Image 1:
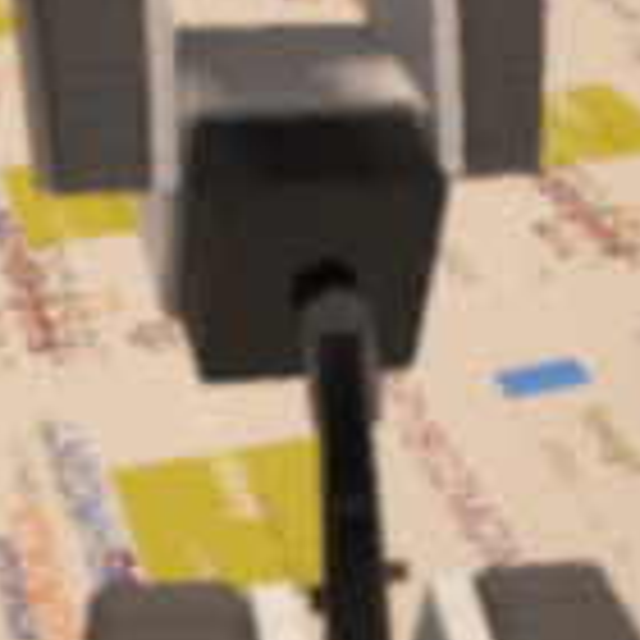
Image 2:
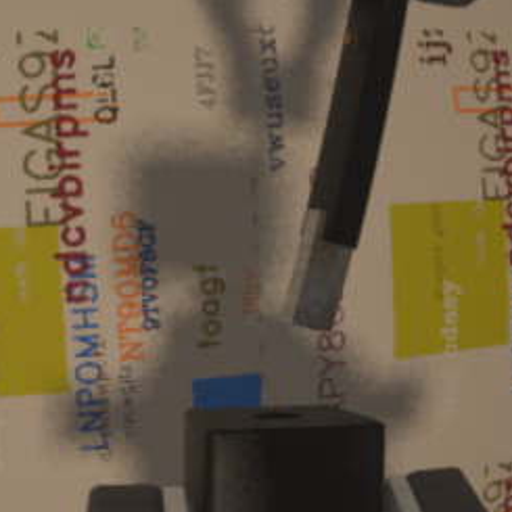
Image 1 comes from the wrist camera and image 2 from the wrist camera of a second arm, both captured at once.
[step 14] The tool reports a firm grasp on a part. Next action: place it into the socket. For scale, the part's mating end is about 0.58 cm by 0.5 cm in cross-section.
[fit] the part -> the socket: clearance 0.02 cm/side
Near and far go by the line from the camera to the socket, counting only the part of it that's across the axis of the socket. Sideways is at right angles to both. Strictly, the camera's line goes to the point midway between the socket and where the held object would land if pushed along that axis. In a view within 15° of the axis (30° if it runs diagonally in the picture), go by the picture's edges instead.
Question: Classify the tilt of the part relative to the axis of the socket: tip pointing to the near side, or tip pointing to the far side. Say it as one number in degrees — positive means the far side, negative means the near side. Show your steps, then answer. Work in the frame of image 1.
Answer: If it were straight, the part would be seen about 42° from end-on
It's seen about 28° from end-on
Its tail end leans 42 - 28 = 14° to the near side, so its tip points to the far side
=> 14
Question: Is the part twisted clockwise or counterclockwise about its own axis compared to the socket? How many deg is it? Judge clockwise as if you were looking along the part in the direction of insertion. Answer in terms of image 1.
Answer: counterclockwise, 12 degrees
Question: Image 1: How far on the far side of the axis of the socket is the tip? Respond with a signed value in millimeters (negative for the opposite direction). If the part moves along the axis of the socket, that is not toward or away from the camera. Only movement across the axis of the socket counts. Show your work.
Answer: Image 1: tip at (338, 320), socket at (323, 286)
Image 2: tip at (305, 325), socket at (277, 415)
Let g be the gap along the axis, d the offset away from image 1's camera, and s the offset to the right in image 1
s ≈ 0.0 mm
In image 1 it looks 2.8 mm out along the axis: 0.65 g + 0.76 d = 2.8
In image 2 it looks 9.6 mm out along the axis: 0.99 g + 0.09 d - 0.08 s = 9.6
Solving: g = 10.2 mm, d = -5.0 mm
=> -5.0
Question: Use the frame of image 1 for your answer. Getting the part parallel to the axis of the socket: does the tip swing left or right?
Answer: left
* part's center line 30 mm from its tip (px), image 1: (355, 564)
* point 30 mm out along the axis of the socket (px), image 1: (431, 550)
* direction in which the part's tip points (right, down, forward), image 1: [0.16, -0.35, 0.92]
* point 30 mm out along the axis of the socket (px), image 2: (273, 152)
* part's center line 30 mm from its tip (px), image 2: (368, 56)
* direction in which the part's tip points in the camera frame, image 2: [-0.24, 0.97, 0.05]
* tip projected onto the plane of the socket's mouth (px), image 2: (305, 420)
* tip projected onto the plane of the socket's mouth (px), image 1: (305, 242)
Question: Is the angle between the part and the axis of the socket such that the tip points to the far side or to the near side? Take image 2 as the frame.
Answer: far side
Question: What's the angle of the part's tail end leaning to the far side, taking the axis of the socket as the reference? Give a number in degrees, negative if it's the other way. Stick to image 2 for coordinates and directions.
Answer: -5
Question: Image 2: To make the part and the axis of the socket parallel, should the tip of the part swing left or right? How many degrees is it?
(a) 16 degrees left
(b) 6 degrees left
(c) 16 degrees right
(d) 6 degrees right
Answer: c
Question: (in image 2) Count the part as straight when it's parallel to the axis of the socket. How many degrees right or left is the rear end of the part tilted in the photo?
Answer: 16° right.
